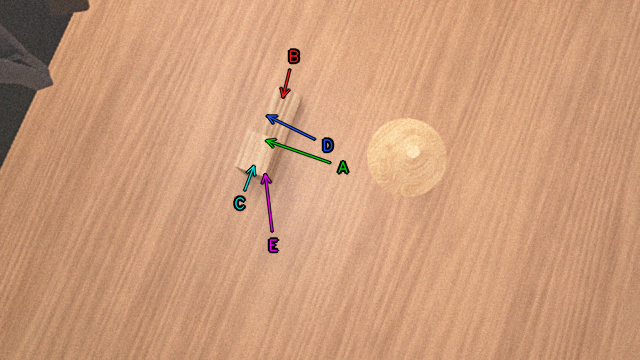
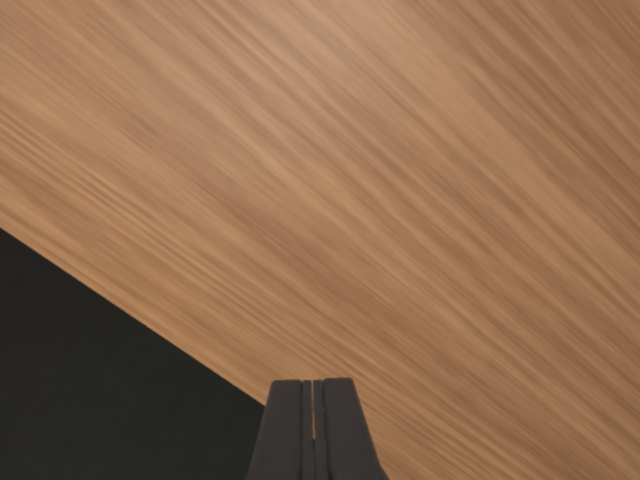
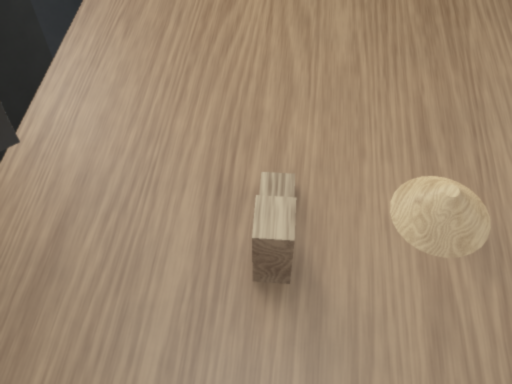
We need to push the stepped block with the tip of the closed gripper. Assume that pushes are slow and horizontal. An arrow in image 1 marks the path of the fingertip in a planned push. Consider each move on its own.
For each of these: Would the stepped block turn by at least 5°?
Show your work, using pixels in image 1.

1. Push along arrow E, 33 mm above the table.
Center of mass: (266, 146)
Path: (272, 231) to (265, 174)
Looking along the push, its line passes 3 mm left of the center of mass.
That leaves almost no lever to turn it.
Answer: No

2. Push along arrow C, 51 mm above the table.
Center of mass: (266, 146)
Path: (244, 190) to (253, 166)
The line of the push goes through the center of mass.
That leaves almost no lever to turn it.
Answer: No

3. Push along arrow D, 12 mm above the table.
Center of mass: (266, 146)
Path: (314, 139) to (267, 116)
Looking along the push, its line passes 28 mm right of the center of mass.
Pushing on the right turns it counterclockwise.
Answer: Yes
